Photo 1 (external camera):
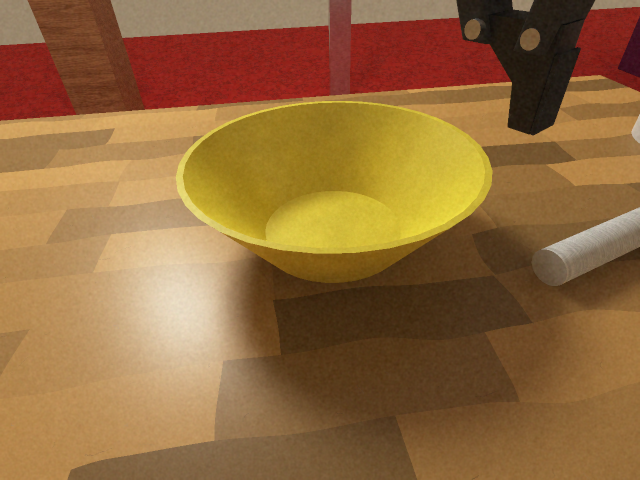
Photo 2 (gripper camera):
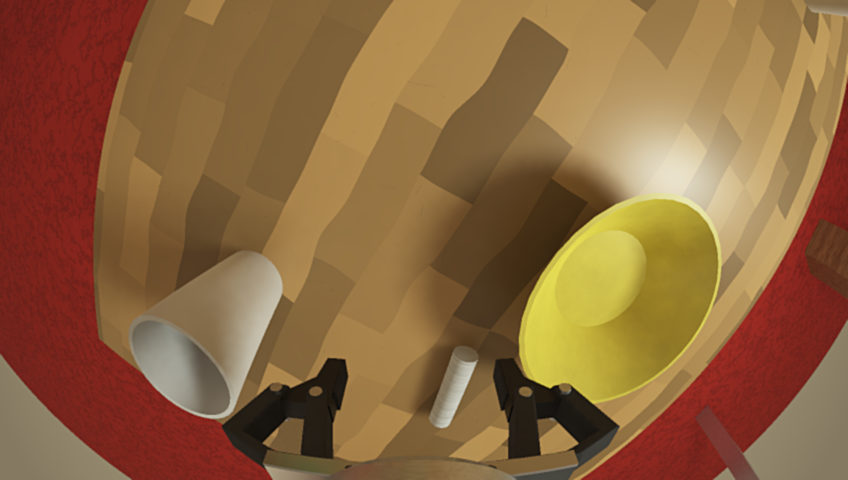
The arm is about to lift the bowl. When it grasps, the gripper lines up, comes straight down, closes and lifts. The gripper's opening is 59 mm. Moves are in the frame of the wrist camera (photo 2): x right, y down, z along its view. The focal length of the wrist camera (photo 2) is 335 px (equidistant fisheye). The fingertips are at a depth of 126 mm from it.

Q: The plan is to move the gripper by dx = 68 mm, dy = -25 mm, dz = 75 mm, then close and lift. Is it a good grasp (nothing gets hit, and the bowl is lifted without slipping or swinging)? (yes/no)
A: no

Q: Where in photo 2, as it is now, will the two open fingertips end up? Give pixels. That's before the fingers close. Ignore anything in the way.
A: (485, 283) and (573, 281)

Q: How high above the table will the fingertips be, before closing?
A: 32 mm
